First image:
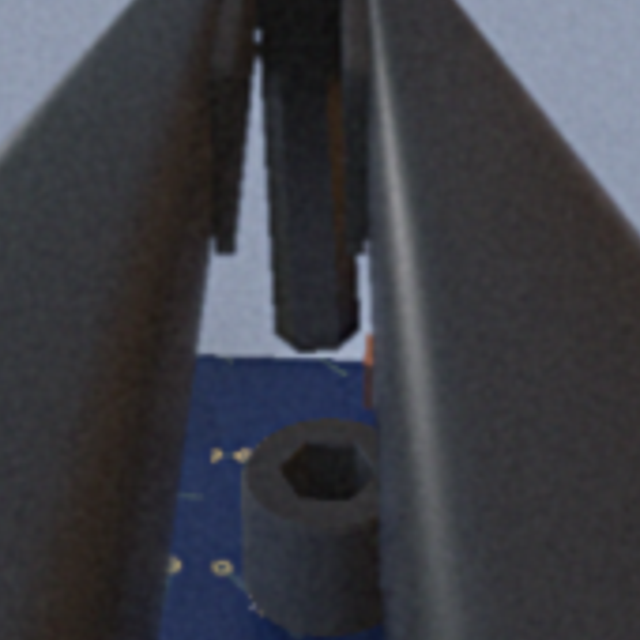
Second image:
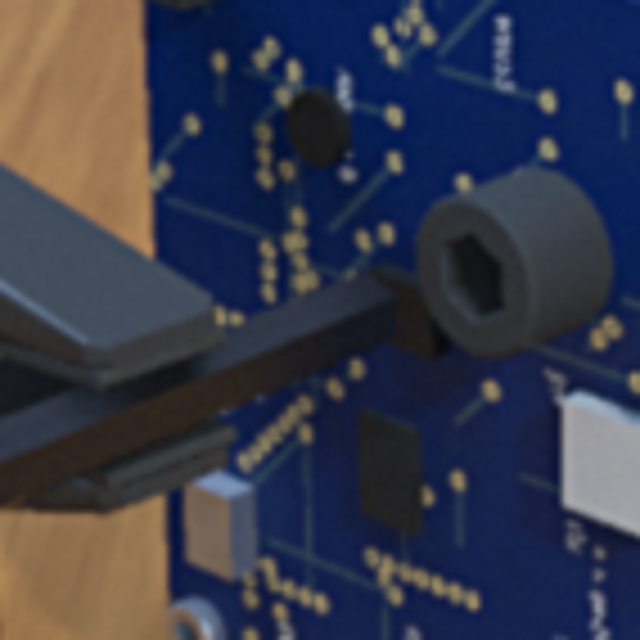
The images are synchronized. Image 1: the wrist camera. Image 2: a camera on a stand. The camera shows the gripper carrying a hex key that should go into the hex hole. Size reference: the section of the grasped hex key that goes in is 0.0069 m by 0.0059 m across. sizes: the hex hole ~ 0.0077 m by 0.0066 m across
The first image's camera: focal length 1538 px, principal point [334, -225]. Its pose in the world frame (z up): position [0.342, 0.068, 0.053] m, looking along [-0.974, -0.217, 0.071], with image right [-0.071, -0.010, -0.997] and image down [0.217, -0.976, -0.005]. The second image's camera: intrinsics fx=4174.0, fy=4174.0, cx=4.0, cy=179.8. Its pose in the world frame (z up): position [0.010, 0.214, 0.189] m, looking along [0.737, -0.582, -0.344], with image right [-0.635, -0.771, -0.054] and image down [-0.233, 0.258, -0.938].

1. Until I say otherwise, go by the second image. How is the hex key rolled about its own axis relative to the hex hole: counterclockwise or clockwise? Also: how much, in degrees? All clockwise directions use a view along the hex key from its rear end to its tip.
Counterclockwise, 4°
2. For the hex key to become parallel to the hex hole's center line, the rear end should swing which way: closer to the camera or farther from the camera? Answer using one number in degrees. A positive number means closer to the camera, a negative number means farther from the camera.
-8
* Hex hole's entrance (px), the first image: [328, 469]
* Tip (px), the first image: [318, 337]
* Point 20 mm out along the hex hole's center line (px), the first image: [325, 239]
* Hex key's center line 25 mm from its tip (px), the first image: [301, 21]
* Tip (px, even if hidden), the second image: [371, 309]
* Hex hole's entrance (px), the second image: [472, 278]
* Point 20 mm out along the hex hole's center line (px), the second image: [293, 347]
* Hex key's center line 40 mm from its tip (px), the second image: [31, 451]
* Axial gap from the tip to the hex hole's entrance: 12 mm
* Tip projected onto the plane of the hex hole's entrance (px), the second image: [473, 270]
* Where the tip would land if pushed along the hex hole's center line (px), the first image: [319, 468]
